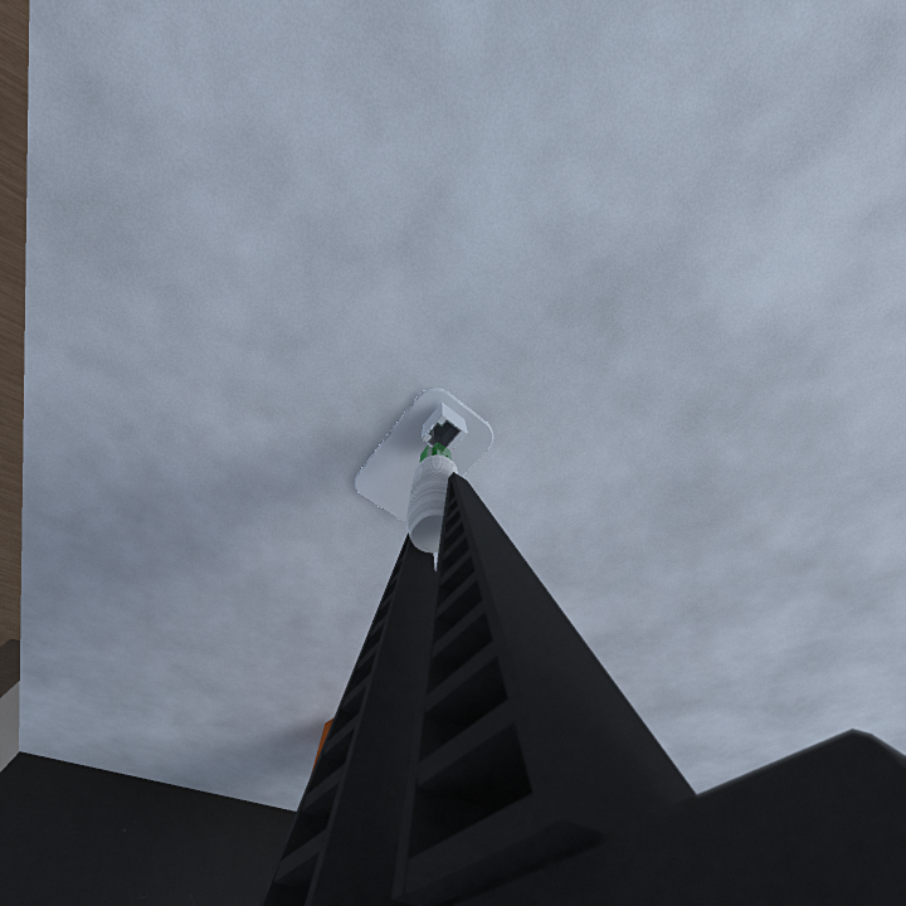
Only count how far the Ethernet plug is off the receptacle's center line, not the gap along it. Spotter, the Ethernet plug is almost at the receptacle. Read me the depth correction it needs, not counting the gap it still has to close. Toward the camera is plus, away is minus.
+4 mm
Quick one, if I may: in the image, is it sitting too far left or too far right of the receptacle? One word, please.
left
